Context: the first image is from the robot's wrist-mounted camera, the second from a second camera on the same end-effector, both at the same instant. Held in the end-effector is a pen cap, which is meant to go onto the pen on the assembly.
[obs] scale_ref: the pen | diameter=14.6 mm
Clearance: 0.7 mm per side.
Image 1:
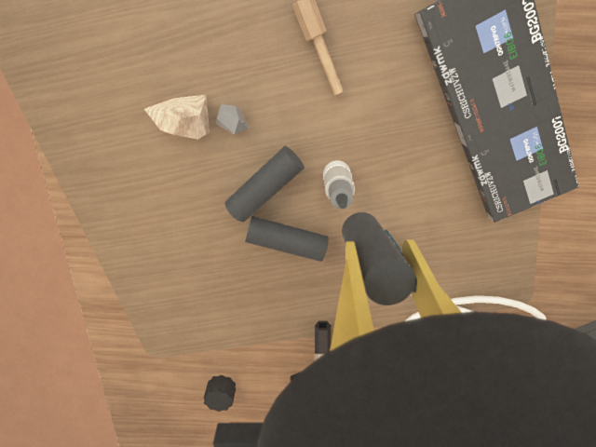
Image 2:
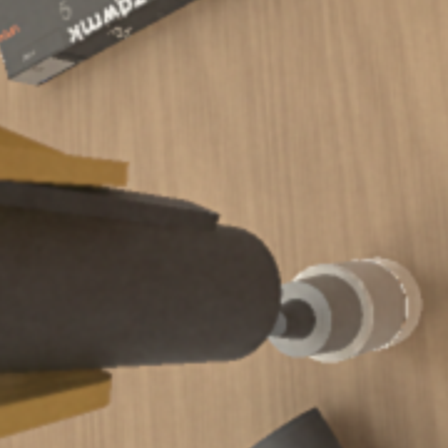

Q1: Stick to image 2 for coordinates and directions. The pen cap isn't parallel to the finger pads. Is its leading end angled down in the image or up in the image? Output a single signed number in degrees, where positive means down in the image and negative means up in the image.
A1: 4
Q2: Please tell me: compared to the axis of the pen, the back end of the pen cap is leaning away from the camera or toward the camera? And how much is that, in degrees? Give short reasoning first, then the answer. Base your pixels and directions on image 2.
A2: Leading end at (225, 293)
30 mm back along its center line: (86, 287)
If it were straight, that would be at (109, 308)
The difference has a component of 21.4 px away from the camera
At about 7.0 px/mm, that's 21.4 / 7.0 = 3.1 mm
Its back end leans asin(3.1 / 30) = 6° that way, so its leading end points toward the camera
Final answer: away, 6°
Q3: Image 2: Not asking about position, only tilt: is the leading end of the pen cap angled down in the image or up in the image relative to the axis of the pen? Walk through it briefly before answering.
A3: Leading end at (225, 293)
30 mm back along its center line: (86, 287)
If it were straight, that would be at (109, 308)
The difference has a component of 25.2 px up in the image
At about 8.43 px/mm, that's 25.2 / 8.43 = 3.0 mm
Its back end leans asin(3.0 / 30) = 6° that way, so its leading end points down in the image
Final answer: down
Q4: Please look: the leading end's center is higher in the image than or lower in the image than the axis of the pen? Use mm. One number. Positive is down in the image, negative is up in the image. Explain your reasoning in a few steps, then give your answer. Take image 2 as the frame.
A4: Leading end at (225, 293), pen at (274, 323)
Gap along the axis ≈ 24.8 mm
Pushed straight on, it lands at (293, 284)
Its miss has a component of 36.0 px up in the image
Scale that way ≈ 6.09 px/mm
Offset = 36.0 / 6.09 = 5.9 mm
Final answer: -5.9
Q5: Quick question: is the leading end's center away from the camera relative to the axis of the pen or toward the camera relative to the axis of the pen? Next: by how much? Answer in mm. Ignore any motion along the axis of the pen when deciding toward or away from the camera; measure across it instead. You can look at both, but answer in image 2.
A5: toward, 4.7 mm
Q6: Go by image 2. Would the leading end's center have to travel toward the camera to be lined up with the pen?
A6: no
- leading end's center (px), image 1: (360, 230)
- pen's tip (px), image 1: (343, 205)
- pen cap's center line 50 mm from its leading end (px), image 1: (385, 274)
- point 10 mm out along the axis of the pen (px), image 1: (344, 212)
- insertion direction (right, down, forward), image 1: [0.02, -0.45, 0.89]
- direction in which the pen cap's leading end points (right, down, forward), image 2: [0.54, 0.16, 0.83]
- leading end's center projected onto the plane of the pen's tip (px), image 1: (355, 209)
